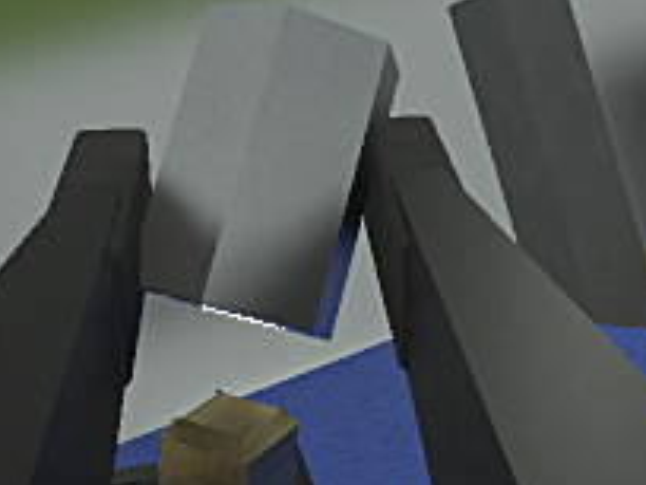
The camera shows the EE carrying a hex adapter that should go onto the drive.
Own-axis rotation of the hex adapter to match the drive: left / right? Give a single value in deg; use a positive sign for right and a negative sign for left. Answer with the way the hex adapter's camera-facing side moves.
-14.1

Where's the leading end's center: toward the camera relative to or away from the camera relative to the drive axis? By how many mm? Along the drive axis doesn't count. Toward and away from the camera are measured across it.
2.1 mm away

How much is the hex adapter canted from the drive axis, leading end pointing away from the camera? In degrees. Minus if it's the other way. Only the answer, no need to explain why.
-22.1

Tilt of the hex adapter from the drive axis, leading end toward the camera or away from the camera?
Toward

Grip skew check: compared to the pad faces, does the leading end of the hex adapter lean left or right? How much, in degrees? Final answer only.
18.1° left

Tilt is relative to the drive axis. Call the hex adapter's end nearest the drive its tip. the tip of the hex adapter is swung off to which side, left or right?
left

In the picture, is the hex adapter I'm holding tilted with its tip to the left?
Yes

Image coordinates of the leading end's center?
(230,314)

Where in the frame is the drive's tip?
(230,413)

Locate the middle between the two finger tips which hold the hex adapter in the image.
(258,178)

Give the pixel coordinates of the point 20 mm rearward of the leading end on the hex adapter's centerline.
(274,157)

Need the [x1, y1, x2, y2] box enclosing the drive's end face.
[170, 387, 289, 442]

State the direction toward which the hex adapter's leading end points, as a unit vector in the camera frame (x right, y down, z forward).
[-0.25, 0.95, -0.20]

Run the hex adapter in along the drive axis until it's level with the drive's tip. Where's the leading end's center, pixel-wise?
(226,405)

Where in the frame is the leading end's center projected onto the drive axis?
(235,321)

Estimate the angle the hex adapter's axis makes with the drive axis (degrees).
25.7
